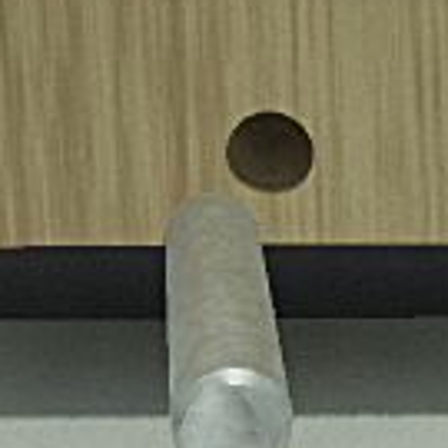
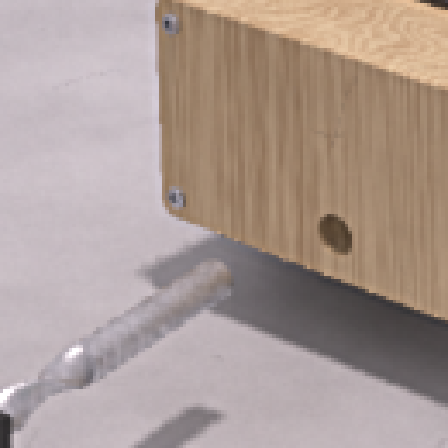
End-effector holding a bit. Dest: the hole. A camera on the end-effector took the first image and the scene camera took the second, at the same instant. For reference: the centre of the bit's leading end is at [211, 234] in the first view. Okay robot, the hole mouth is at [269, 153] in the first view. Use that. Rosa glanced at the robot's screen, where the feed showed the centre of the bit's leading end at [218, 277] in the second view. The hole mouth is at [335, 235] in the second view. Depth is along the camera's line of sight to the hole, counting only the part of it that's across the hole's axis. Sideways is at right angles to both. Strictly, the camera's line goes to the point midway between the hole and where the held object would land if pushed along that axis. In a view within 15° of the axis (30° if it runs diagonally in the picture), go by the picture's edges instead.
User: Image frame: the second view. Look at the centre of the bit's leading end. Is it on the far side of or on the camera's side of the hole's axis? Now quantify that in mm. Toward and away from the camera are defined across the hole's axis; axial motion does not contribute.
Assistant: 1 mm to the far side

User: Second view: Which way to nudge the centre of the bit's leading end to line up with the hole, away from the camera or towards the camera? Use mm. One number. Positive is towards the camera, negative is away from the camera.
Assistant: 1

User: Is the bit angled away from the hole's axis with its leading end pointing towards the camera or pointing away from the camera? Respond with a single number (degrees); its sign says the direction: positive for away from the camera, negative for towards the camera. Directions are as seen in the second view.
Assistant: 8

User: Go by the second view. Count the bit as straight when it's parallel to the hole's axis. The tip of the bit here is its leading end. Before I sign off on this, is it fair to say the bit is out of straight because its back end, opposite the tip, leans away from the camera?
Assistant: No

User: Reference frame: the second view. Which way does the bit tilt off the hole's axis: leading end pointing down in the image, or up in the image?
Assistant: up
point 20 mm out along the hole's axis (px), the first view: [248, 213]
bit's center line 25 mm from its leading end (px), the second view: [141, 326]
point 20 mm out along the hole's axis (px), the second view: [266, 268]
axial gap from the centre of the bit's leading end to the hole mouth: 32 mm
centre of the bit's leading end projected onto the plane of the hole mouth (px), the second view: [328, 224]
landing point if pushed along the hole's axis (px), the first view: [251, 137]

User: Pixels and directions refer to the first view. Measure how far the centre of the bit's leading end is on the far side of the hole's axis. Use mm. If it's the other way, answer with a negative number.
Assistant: -1
